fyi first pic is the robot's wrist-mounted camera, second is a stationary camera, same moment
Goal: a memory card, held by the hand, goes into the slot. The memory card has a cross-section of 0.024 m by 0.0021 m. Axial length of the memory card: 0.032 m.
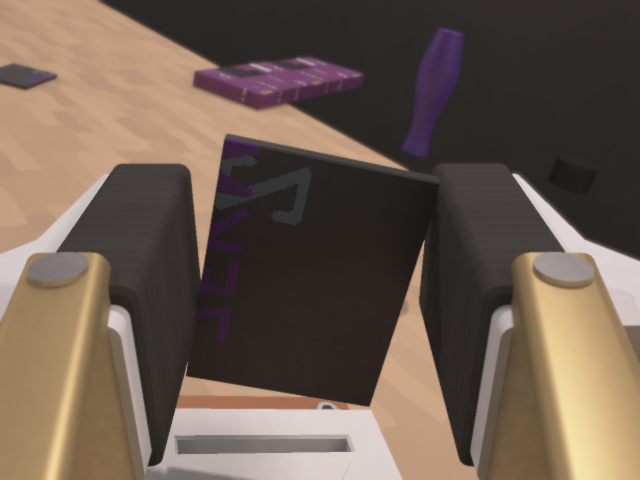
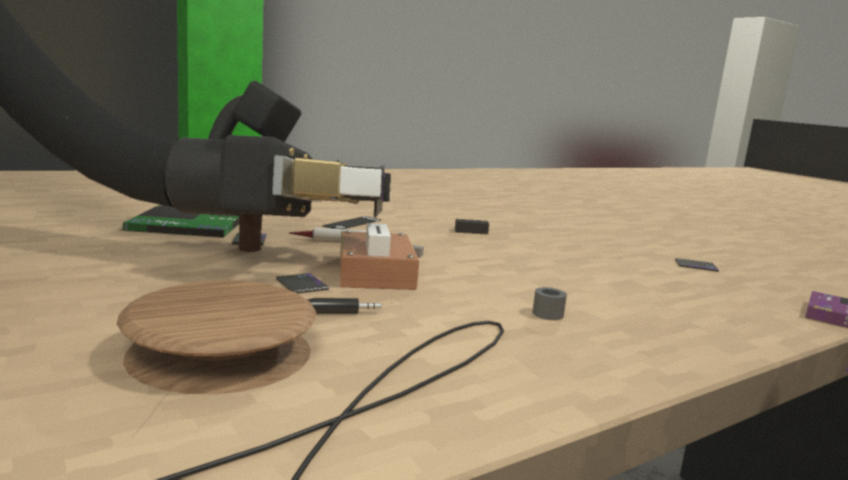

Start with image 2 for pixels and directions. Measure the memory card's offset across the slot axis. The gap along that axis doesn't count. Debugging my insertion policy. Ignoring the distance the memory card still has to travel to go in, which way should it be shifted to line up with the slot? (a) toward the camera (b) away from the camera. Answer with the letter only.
a

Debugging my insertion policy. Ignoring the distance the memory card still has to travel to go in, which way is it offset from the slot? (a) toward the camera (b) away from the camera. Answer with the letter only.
b

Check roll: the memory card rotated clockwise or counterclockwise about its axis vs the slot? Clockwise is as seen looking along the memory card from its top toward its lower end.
clockwise

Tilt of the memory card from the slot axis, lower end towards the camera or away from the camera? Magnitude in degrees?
0 deg

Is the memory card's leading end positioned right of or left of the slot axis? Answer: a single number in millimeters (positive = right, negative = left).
-1

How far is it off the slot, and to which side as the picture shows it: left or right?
1 mm to the left

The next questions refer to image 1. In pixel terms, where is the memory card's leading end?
[278, 387]

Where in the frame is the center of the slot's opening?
[267, 443]

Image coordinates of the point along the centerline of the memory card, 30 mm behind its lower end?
[330, 175]

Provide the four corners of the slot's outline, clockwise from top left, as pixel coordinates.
[177, 437], [347, 436], [352, 449], [178, 451]

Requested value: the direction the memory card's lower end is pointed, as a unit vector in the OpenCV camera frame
[-0.21, 0.87, 0.44]

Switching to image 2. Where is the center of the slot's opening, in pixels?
[378, 229]

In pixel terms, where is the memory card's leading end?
[377, 214]

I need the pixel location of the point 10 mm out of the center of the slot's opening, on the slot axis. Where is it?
[379, 215]

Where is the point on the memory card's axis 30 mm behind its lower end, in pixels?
[380, 170]

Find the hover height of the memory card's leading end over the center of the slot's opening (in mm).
11 mm

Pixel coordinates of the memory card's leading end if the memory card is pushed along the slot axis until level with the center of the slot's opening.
[376, 229]

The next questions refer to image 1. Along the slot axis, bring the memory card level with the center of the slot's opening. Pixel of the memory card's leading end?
[263, 448]

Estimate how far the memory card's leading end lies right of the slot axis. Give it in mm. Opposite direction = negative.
0

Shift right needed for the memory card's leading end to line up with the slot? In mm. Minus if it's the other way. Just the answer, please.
0
